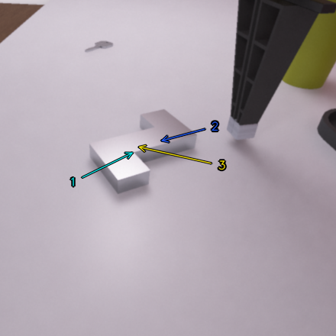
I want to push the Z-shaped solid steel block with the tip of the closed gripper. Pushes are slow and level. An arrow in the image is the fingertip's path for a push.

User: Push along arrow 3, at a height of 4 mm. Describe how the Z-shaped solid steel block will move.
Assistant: It slides, and turns counterclockwise by about 20° (seen from above).
